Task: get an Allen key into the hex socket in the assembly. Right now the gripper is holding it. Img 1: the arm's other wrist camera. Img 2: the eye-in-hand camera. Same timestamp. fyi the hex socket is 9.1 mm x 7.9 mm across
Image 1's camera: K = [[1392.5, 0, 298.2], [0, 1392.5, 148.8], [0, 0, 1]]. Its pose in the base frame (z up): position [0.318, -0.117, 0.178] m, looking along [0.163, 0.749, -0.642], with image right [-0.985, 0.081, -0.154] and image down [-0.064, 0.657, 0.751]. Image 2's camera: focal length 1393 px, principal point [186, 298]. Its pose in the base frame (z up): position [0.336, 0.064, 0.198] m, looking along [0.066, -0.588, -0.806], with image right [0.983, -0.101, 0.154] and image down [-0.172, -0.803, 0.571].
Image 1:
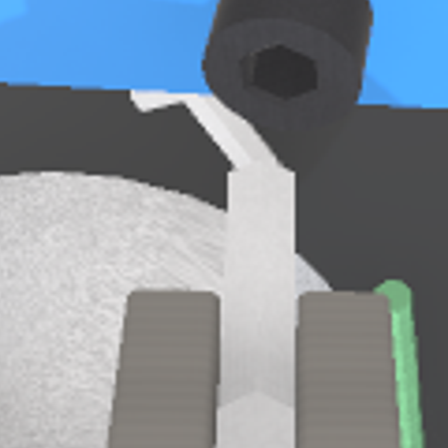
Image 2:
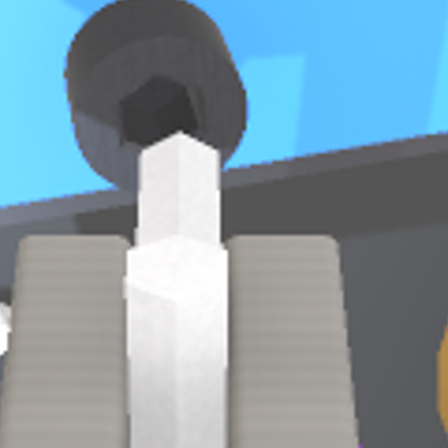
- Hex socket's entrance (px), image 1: [281, 76]
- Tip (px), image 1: [262, 181]
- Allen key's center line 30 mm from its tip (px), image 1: [256, 427]
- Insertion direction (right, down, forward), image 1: [0.15, -0.75, 0.64]
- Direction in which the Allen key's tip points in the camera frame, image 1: [0.00, -0.75, 0.66]
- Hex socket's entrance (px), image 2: [161, 118]
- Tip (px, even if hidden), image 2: [179, 167]
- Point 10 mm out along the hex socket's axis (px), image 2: [175, 166]
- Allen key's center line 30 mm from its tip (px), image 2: [178, 369]
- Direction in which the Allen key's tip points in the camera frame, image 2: [0.00, -0.59, 0.81]
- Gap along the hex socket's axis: 14 mm
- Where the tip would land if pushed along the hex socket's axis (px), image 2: [159, 101]
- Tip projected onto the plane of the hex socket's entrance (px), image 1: [282, 89]
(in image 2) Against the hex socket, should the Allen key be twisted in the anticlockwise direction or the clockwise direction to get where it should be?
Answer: anticlockwise
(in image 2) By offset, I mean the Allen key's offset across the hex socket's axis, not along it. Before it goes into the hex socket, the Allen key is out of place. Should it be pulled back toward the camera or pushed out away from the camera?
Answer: Pushed out
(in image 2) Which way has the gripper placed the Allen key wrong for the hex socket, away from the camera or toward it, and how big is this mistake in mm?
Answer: Toward the camera, 2 mm.
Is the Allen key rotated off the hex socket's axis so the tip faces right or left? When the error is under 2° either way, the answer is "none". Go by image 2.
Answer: Right
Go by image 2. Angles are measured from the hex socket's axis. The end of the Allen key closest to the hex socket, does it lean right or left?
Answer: It leans right.
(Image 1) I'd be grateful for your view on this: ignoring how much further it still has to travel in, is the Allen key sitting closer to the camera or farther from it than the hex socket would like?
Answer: farther
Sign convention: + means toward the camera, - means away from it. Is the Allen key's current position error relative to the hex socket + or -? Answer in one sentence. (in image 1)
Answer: The error is -.
